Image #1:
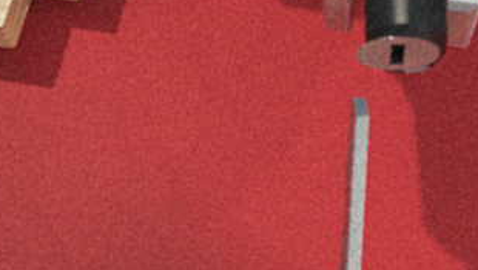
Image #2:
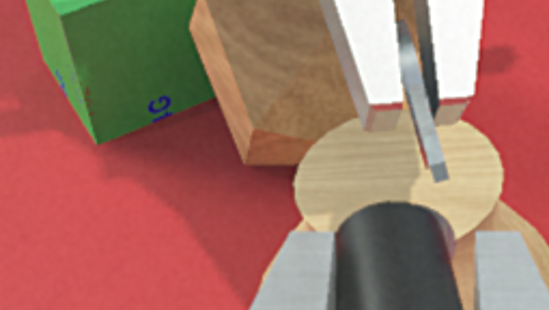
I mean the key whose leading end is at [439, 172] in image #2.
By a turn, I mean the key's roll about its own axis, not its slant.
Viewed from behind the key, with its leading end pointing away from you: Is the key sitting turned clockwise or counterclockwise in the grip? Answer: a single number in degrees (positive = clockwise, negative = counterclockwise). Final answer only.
+11
